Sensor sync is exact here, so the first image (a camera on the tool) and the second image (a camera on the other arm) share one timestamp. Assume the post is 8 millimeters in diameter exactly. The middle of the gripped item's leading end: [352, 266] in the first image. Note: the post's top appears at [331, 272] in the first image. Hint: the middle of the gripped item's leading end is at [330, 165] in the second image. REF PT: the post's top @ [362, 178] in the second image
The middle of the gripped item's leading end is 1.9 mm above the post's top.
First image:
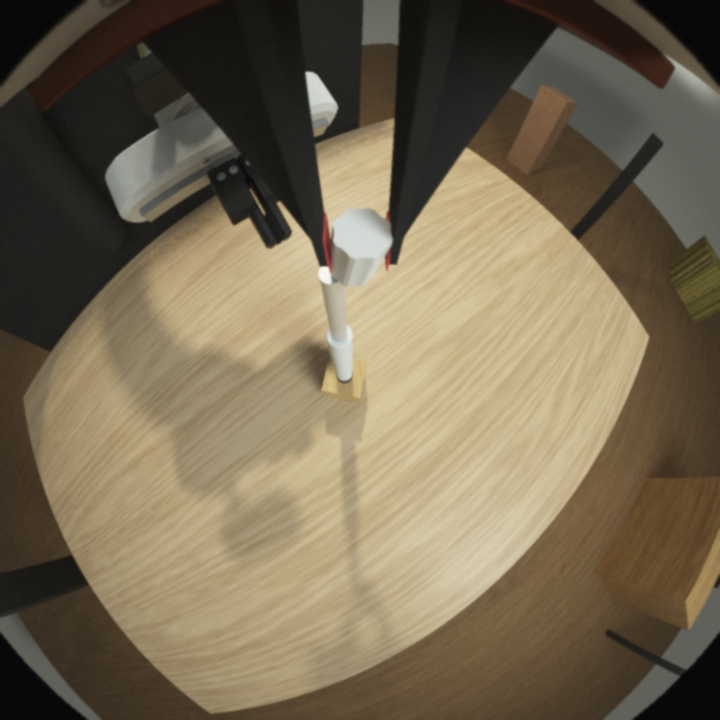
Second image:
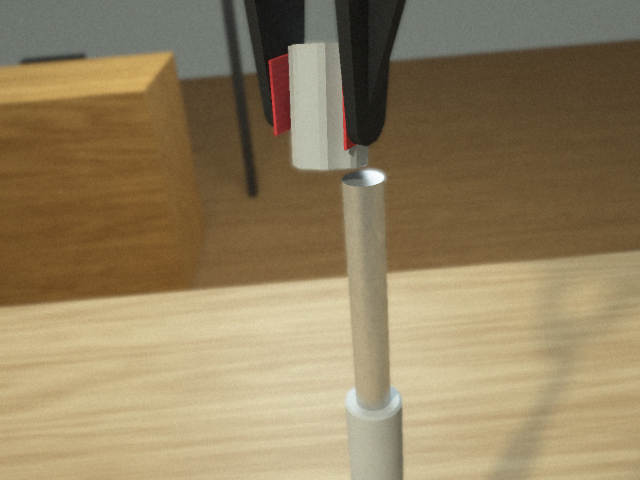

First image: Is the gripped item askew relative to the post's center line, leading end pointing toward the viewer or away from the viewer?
away
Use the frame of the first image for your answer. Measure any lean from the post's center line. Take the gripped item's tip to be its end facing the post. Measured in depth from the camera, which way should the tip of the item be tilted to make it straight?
Toward the camera
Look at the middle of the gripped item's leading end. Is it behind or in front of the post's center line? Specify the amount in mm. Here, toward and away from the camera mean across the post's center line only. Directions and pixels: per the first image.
behind, 0.9 mm
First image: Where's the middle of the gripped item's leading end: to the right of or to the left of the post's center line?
right
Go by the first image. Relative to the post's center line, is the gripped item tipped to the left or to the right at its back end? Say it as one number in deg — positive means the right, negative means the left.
5.2
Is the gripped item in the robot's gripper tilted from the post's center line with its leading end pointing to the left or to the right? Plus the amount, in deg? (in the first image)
left, 5.2°
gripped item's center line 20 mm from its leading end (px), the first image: [361, 236]
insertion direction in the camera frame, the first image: [-0.02, 0.27, 0.96]
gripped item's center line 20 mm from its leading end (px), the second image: [327, 57]
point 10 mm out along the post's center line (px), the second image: [360, 127]
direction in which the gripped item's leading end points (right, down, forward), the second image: [0.03, 0.97, 0.24]
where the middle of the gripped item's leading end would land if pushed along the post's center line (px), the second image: [330, 174]
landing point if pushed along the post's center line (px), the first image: [352, 269]
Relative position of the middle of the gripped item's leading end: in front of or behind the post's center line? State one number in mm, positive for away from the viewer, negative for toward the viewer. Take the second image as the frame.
2.7
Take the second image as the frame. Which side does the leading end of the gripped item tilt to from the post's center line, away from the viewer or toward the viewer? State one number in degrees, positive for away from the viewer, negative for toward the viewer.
-14.1
